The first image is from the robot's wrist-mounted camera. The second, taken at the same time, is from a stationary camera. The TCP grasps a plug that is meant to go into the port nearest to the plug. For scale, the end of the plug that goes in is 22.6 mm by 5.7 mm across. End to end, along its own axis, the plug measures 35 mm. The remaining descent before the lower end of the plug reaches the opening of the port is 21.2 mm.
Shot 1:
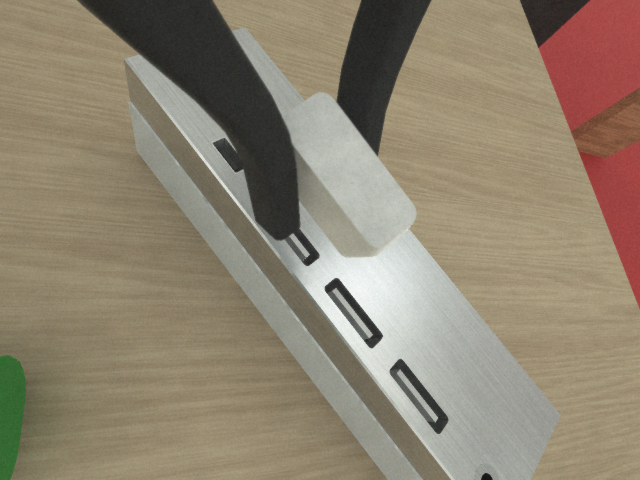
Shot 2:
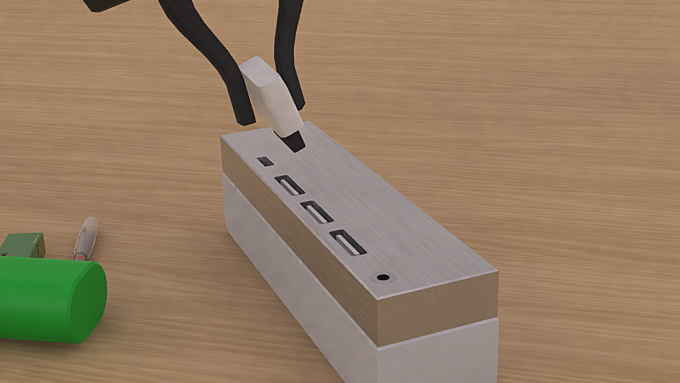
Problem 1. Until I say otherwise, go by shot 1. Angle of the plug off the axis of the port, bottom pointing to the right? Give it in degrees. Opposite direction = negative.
+12

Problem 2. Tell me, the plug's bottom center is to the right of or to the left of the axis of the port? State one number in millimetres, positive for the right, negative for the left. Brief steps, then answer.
Bottom at (320, 205), port at (290, 232)
Gap along the axis ≈ 21.2 mm
Pushed straight in, it lands at (295, 235)
Its miss has a component of 5.1 px to the right
Scale that way ≈ 3.12 px/mm
Offset = 5.1 / 3.12 = 1.6 mm
=> +1.6

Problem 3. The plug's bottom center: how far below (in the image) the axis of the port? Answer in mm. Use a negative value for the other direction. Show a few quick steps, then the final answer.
Bottom at (320, 205), port at (290, 232)
Gap along the axis ≈ 21.2 mm
Pushed straight in, it lands at (295, 235)
Its miss has a component of 2.3 px toward the bottom of the picture
Scale that way ≈ 2.96 px/mm
Offset = 2.3 / 2.96 = 0.8 mm
=> +0.8

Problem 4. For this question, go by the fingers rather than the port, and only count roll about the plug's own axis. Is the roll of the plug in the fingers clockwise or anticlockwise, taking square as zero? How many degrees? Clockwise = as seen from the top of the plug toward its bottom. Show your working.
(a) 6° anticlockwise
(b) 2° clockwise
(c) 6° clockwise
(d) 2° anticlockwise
Across its bottom, its midline runs from (293, 170) to (347, 239)
Square in the fingers, that would run from (294, 169) to (345, 240)
So it's rolled about 2° anticlockwise
=> d

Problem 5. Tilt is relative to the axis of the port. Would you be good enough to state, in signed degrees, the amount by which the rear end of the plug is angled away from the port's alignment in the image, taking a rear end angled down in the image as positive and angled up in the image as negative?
+19°

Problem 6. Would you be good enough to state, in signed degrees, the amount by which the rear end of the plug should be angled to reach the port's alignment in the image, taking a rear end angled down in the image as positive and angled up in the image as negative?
-19°
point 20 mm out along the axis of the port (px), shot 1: (312, 203)
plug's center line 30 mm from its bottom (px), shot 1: (343, 177)
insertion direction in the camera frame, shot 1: [-0.35, 0.35, 0.87]
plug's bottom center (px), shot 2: (289, 139)
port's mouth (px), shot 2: (289, 185)
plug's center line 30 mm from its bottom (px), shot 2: (263, 81)
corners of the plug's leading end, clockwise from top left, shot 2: (273, 132), (285, 126), (306, 146), (294, 153)
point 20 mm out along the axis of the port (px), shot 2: (287, 141)
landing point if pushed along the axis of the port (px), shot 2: (292, 186)

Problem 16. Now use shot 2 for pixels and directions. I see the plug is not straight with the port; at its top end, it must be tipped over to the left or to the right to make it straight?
It must be tipped to the right.

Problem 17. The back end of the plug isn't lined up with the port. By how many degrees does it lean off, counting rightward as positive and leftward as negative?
-19°

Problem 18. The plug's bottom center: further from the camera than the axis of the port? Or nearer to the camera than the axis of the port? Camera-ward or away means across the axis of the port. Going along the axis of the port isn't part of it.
nearer

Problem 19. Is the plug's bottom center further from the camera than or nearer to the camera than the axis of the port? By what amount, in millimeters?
nearer, 1.3 mm
